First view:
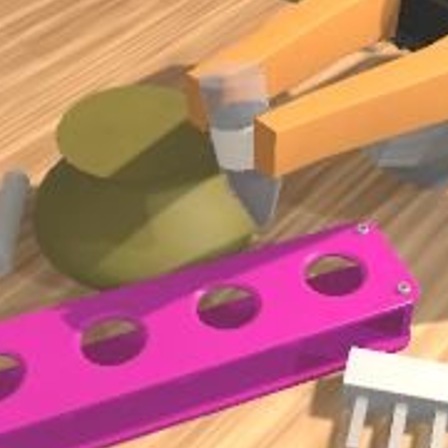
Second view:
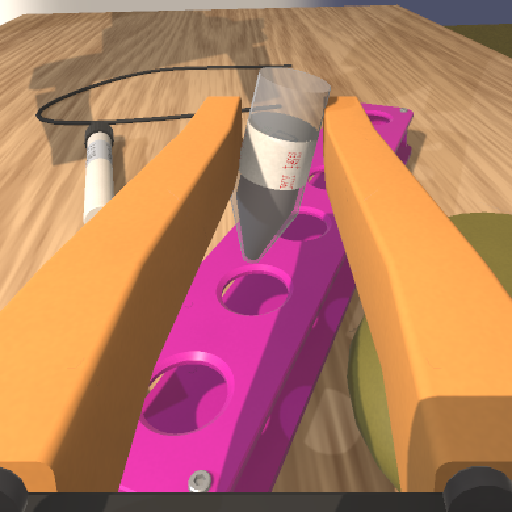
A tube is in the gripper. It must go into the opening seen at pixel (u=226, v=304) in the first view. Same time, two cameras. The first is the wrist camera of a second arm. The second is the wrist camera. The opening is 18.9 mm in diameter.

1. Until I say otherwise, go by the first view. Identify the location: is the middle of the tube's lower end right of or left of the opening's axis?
Right
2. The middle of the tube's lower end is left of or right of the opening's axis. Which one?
Right
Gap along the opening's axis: 21.1 mm
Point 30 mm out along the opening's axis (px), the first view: x=221, y=230
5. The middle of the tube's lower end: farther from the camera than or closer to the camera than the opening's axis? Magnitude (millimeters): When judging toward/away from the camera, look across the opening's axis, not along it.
Farther, 11.3 mm
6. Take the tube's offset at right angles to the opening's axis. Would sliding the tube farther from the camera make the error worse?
Yes
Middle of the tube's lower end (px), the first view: x=263, y=225
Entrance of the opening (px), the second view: x=254, y=288
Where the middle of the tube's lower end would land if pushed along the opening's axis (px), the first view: x=264, y=276
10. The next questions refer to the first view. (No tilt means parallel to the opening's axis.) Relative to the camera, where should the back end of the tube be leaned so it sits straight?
Toward the camera
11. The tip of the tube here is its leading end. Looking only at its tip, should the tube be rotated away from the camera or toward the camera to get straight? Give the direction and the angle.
Away from the camera, 10°
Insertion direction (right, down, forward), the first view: [-0.02, 0.62, 0.78]
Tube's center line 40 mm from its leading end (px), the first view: x=235, y=97
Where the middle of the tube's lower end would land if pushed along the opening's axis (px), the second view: x=252, y=331
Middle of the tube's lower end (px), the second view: x=251, y=258
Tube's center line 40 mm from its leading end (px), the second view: x=288, y=106
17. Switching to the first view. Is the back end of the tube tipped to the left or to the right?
left
